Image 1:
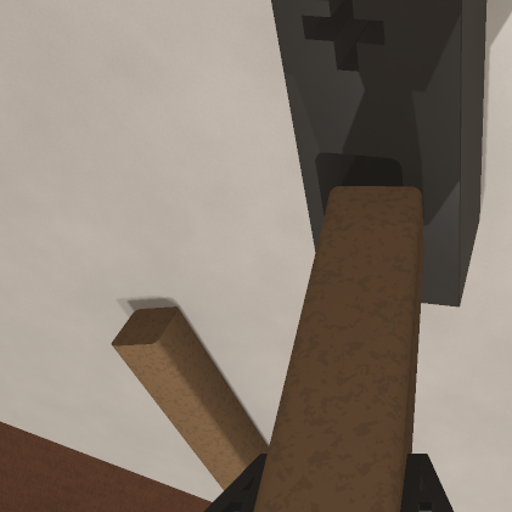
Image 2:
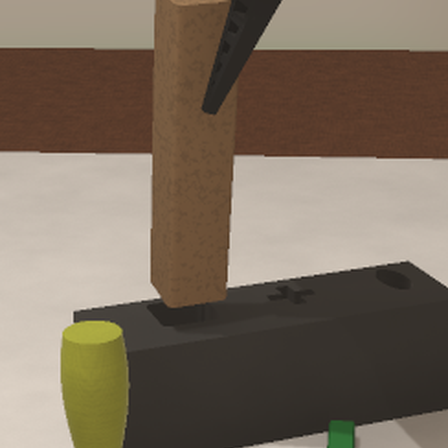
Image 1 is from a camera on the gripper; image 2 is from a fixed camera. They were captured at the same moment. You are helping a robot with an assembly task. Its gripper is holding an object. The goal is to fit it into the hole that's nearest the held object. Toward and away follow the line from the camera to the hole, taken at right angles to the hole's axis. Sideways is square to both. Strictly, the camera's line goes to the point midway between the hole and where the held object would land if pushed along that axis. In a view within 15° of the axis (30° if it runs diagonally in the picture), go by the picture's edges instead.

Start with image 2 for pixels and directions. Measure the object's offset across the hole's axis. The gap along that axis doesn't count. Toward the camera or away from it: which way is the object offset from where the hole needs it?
Toward
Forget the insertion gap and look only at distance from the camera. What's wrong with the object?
Too close to the camera.
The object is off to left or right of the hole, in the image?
Right
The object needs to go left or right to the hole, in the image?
Left
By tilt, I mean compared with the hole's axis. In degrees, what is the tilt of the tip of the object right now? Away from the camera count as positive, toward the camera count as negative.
+8°
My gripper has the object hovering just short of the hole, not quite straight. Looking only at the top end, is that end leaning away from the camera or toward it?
Toward the camera.
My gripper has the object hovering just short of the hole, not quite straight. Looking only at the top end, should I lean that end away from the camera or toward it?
Away from the camera.
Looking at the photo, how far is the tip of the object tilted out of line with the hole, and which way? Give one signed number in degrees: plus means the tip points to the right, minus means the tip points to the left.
-3°
